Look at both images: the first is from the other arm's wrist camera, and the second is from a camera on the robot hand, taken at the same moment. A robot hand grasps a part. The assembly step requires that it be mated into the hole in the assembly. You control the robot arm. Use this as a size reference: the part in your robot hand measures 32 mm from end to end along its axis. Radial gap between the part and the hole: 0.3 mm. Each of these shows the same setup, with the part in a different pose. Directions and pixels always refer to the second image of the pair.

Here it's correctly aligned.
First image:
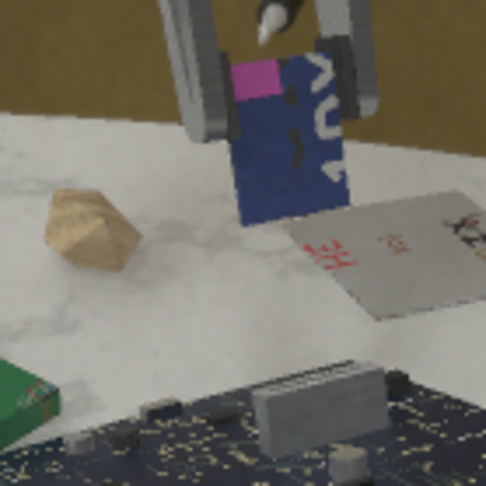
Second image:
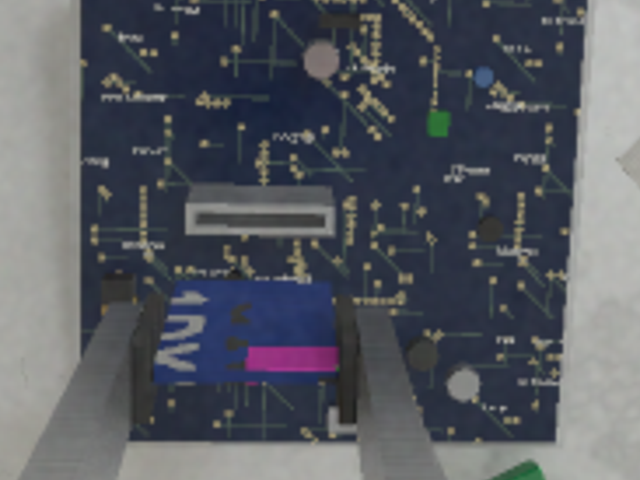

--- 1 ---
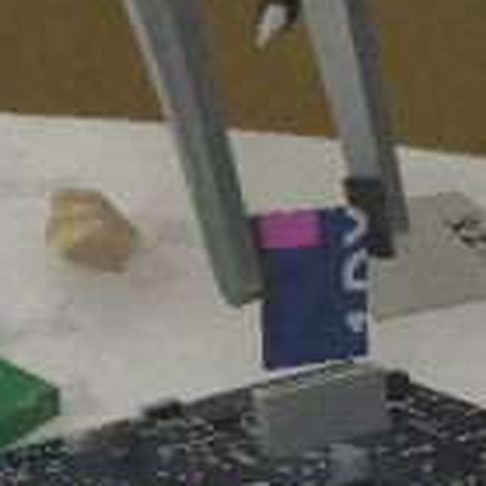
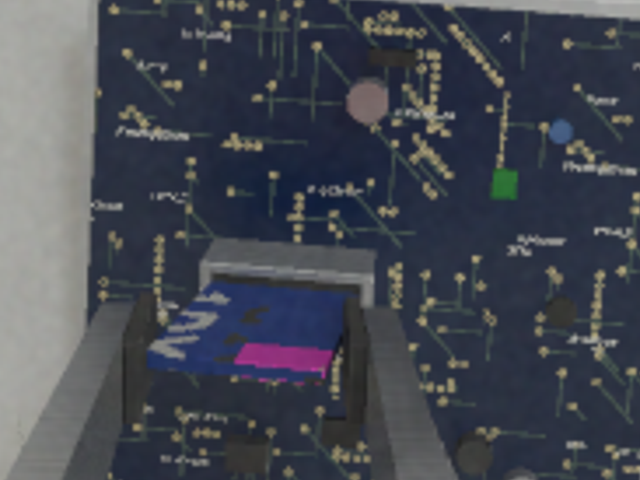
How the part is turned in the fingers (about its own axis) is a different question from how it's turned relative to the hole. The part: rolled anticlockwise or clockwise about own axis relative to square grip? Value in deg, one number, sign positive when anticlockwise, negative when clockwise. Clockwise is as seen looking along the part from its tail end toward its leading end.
0
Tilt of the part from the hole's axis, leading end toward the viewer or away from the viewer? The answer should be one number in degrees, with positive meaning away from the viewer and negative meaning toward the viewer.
0
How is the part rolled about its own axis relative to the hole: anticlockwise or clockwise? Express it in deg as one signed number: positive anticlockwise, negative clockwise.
2
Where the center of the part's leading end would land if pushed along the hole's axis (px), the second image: (286, 287)

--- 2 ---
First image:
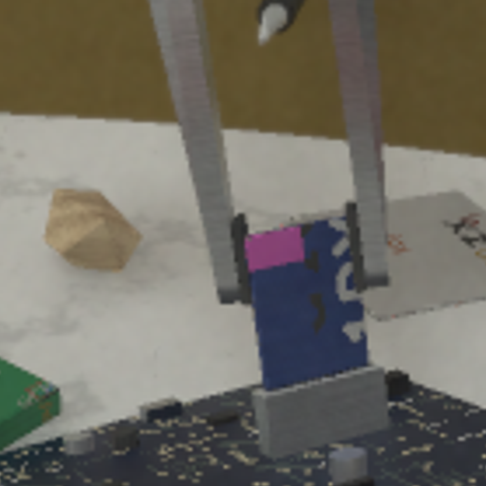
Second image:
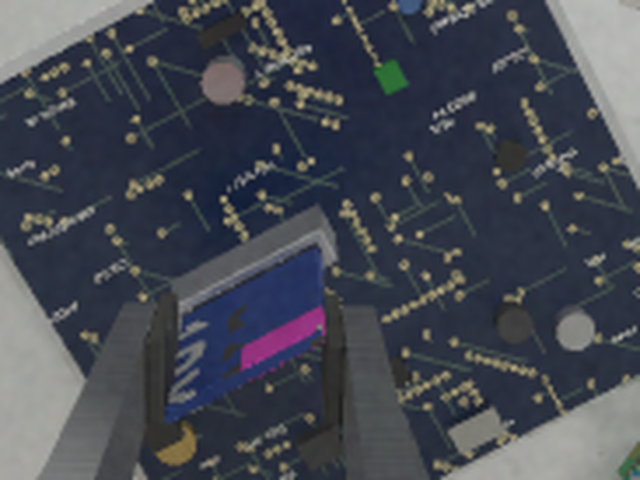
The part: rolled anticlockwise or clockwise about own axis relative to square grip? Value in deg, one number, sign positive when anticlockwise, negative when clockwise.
30
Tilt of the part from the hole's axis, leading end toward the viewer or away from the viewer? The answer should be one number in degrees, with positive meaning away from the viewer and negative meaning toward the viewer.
0
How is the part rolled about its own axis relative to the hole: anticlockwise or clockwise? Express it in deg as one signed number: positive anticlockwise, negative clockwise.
0
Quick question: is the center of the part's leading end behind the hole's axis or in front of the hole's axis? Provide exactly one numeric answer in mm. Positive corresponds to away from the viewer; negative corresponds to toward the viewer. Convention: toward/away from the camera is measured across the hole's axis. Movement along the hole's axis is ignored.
0.0
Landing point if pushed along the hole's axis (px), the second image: (252, 286)
